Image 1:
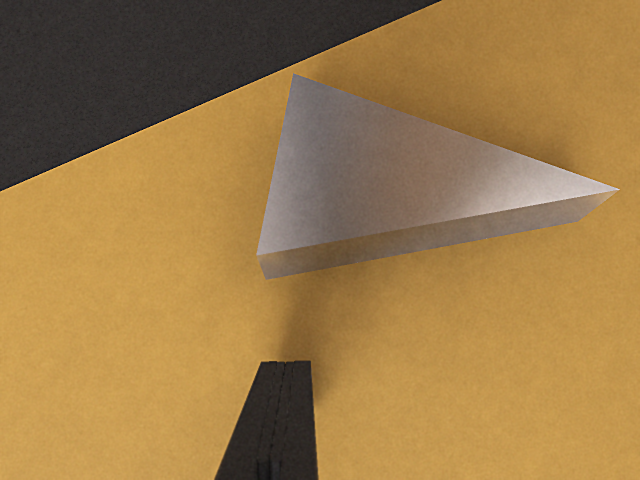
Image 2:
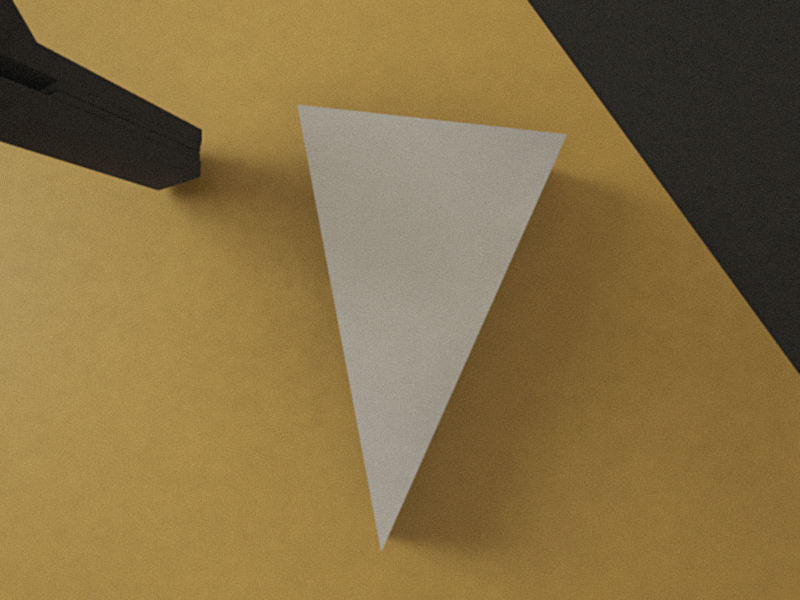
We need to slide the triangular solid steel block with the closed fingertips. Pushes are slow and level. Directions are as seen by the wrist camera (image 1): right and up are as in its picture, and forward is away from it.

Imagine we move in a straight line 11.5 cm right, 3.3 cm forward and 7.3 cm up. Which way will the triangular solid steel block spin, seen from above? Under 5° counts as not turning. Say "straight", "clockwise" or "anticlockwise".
anticlockwise

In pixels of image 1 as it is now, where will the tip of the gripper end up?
(592, 168)

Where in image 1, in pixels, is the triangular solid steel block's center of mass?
(382, 184)

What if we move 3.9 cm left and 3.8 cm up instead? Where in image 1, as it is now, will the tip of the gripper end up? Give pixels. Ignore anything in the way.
(159, 264)

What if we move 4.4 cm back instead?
(267, 475)
